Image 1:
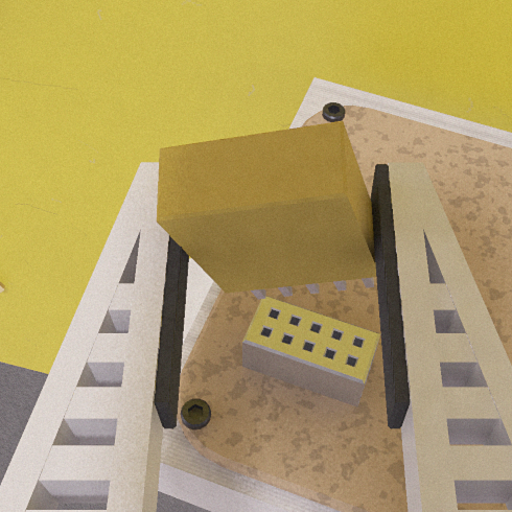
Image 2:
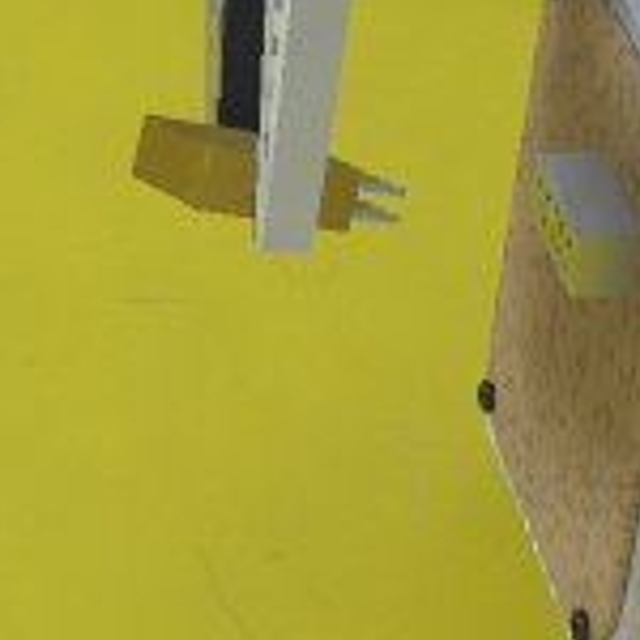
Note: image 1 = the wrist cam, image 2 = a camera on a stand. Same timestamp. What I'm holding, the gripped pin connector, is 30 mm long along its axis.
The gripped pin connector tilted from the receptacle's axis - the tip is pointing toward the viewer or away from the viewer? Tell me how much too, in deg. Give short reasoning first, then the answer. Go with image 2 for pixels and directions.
If it were straight, the gripped pin connector would be seen about 76° from end-on
It's seen about 58° from end-on
Its rear end leans 76 - 58 = 18° toward the viewer, so its tip points away from the viewer
Answer: Away, 18 deg
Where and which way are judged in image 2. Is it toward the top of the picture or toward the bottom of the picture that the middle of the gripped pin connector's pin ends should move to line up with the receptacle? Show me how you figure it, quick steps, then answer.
Tip at (373, 193), receptacle at (552, 223)
Gap along the axis ≈ 24.6 mm
Pushed straight in, it lands at (557, 190)
Its miss has a component of 32.6 px toward the top of the picture
Scale that way ≈ 7.77 px/mm
Offset = 32.6 / 7.77 = 4.2 mm
Answer: Down
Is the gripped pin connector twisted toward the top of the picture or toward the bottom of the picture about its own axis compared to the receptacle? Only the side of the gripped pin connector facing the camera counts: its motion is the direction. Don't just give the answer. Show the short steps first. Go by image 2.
Across its tip, its midline runs from (368, 210) to (377, 176)
Matched to the receptacle, that would run from (366, 208) to (379, 178)
So it's rolled about 20° toward the top of the picture
Answer: Up
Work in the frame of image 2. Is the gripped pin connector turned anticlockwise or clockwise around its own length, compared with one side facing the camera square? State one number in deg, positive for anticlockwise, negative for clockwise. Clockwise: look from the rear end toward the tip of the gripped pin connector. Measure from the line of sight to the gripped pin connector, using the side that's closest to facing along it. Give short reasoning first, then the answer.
Across its tip, its midline runs from (368, 210) to (377, 176)
Square to the camera, that would run from (370, 211) to (375, 175)
So it's rolled about 9° clockwise
Answer: -9
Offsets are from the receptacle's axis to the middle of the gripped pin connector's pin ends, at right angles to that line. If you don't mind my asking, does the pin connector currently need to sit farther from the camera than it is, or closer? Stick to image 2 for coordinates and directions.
farther
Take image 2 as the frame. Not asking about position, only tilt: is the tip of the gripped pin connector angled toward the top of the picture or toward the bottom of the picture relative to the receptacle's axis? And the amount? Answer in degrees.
Down, 8 deg
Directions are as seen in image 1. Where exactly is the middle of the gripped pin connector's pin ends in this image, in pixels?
(314, 276)
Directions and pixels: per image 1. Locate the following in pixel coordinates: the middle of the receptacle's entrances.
(312, 336)
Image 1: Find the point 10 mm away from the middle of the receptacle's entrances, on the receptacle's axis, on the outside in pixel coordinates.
(316, 303)
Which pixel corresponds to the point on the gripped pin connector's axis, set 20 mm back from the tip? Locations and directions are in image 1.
(275, 213)
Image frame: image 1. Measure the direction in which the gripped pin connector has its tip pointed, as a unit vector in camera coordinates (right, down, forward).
[0.24, 0.39, 0.89]
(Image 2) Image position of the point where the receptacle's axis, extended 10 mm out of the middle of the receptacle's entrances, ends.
(478, 224)
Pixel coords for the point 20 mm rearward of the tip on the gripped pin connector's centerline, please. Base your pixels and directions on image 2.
(239, 171)
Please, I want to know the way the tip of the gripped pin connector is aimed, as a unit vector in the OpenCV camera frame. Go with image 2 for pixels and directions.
[0.85, 0.20, 0.48]
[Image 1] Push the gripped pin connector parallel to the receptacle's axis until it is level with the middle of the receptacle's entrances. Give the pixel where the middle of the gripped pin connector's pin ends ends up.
(303, 363)
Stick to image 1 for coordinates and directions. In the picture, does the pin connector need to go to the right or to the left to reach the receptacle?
It needs to go to the right.
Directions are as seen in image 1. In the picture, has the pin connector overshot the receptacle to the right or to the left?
It has overshot to the left.
